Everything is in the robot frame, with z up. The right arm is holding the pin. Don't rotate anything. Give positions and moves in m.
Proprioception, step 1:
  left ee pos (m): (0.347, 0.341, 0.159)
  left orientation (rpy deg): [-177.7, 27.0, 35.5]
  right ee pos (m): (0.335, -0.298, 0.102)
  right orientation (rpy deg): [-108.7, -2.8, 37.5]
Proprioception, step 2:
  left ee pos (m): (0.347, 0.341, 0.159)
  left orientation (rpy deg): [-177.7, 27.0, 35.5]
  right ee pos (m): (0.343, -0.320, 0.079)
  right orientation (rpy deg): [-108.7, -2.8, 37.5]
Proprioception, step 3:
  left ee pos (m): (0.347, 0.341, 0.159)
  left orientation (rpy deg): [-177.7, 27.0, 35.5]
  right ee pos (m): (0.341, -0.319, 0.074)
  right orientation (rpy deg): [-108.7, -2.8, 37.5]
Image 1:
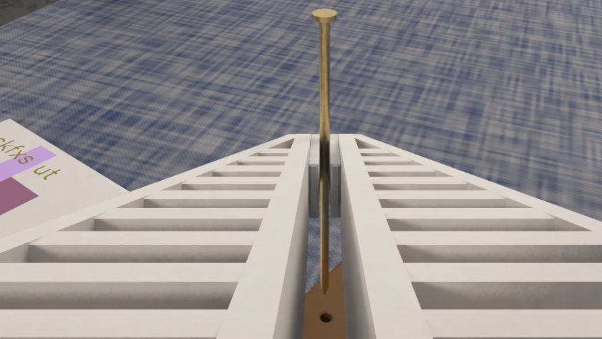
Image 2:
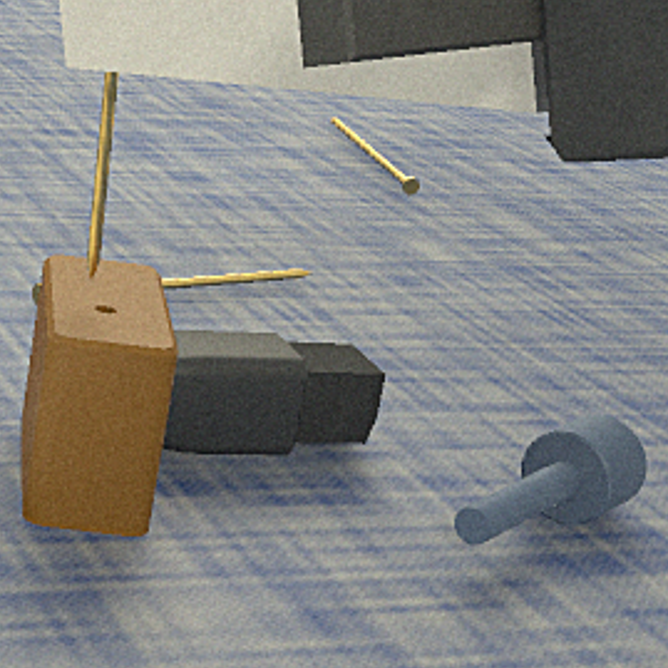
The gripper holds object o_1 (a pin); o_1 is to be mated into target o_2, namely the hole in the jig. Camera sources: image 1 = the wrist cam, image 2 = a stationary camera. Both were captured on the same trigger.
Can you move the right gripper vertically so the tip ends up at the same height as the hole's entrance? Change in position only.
(0.000, 0.000, -0.004)
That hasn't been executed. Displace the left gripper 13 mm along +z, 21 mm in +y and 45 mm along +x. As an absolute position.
(0.392, 0.362, 0.172)
